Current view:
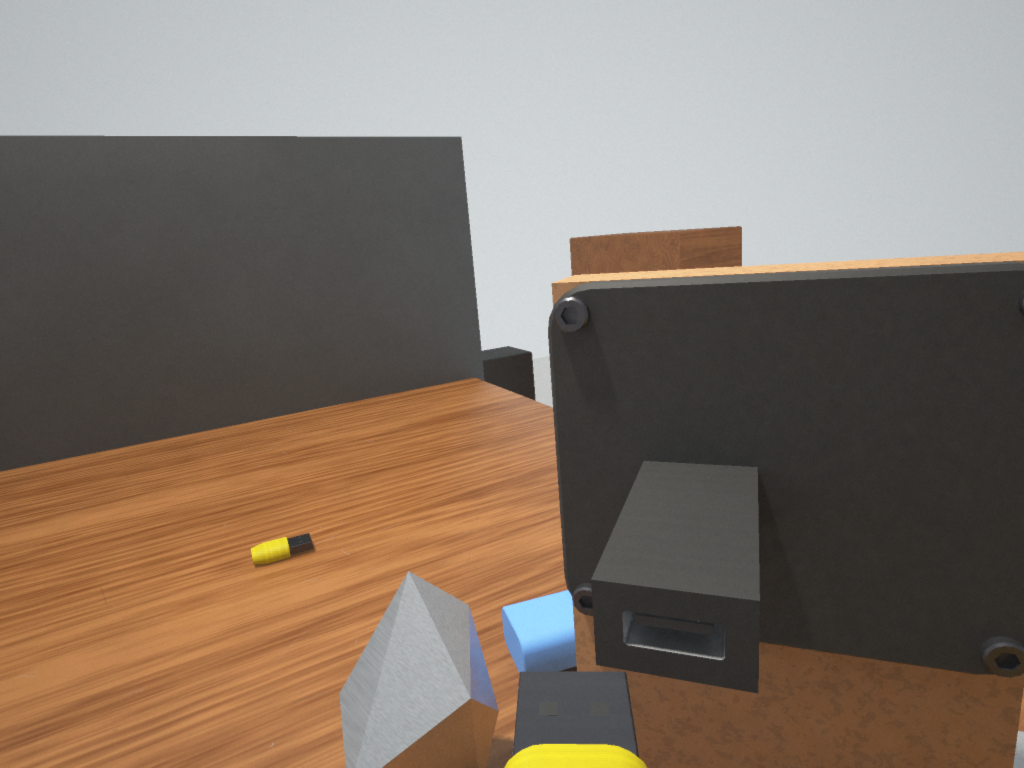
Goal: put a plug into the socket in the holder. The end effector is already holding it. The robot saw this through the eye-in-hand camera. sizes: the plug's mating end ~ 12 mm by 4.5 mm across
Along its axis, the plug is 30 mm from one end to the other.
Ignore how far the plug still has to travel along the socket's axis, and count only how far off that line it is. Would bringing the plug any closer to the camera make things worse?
No

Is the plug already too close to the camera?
No

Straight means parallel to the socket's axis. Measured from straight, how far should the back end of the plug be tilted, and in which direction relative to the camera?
4°, away from the camera

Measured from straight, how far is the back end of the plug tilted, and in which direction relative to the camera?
4°, toward the camera

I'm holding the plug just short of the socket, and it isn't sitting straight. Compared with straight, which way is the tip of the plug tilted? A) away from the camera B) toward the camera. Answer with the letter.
A

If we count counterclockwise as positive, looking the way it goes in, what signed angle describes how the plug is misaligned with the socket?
-2°

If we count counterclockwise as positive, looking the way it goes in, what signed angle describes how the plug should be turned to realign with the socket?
2°

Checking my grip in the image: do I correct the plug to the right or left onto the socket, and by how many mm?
Right, 9.3 mm

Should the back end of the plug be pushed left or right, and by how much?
Left, 16°
